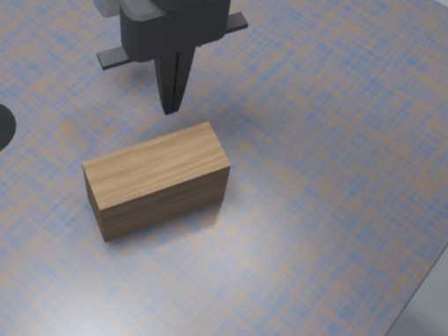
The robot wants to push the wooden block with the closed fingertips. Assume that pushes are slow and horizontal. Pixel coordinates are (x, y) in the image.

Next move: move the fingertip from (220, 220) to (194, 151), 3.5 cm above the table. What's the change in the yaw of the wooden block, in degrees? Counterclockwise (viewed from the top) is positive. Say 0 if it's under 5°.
35
